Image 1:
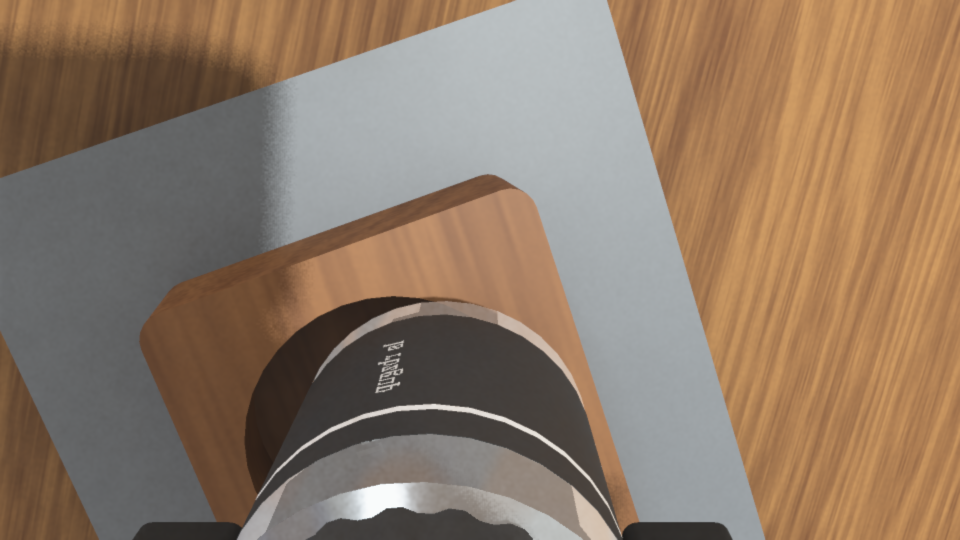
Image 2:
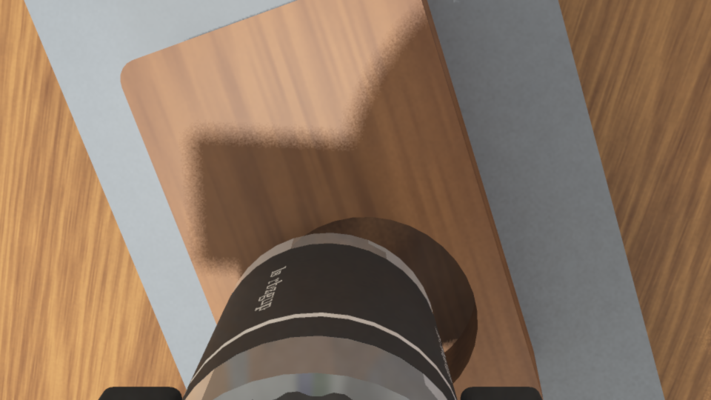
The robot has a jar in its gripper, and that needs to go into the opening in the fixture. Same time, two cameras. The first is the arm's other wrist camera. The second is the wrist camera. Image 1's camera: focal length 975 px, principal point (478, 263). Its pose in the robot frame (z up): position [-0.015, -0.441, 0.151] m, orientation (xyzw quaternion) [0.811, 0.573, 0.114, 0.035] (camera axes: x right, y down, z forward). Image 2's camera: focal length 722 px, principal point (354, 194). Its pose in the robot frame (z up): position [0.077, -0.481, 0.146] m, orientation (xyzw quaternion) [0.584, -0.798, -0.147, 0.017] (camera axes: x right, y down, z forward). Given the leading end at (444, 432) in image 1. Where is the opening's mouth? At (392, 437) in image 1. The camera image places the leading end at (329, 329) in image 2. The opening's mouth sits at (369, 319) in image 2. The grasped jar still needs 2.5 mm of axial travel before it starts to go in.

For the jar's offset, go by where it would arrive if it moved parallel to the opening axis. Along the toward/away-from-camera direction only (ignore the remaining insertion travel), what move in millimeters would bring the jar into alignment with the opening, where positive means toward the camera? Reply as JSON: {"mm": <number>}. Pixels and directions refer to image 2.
{"mm": 3.1}
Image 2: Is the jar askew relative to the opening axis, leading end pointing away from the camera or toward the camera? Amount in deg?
5 deg away
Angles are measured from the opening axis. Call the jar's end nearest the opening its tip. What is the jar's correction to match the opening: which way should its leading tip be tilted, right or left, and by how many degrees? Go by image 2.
Right, 7 degrees
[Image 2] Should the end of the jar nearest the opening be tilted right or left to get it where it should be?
right
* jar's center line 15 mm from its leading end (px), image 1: (440, 485)
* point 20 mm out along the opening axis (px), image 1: (403, 503)
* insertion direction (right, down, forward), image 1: [-0.14, -0.19, 0.97]
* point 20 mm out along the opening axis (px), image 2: (352, 376)
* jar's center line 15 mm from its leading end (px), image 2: (326, 369)
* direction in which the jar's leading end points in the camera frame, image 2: [0.00, -0.22, 0.97]
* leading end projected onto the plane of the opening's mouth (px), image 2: (332, 323)
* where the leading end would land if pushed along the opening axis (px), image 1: (442, 426)
